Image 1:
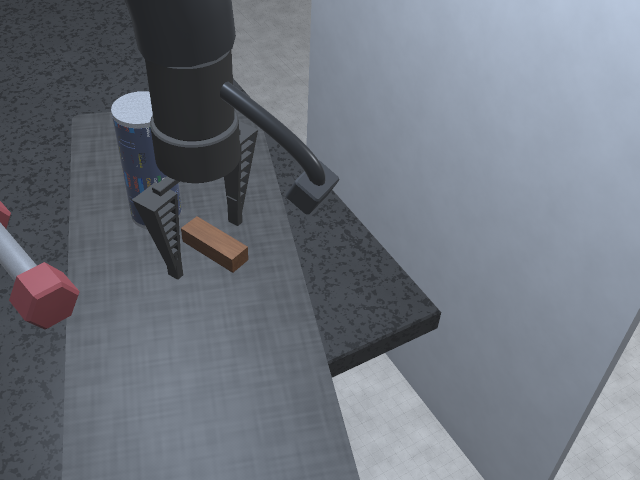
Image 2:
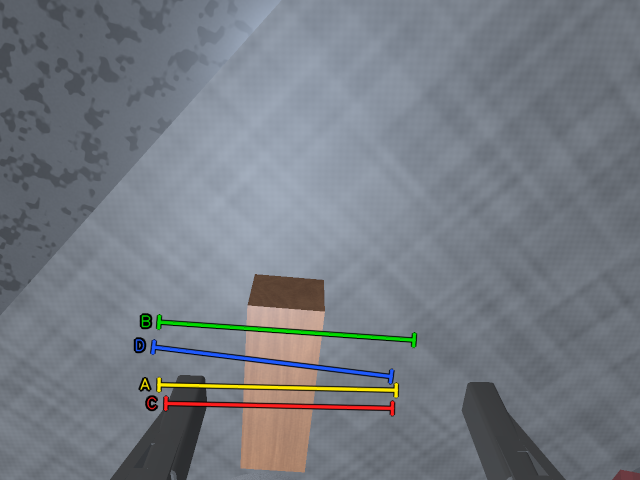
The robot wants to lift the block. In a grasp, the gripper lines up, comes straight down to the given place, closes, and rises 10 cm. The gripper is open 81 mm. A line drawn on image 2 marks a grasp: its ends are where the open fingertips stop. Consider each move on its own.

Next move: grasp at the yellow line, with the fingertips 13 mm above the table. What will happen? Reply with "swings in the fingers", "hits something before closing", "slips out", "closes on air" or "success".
success

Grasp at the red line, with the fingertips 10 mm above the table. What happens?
It's held firmly, and lifts cleanly.

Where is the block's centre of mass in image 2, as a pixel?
(280, 377)
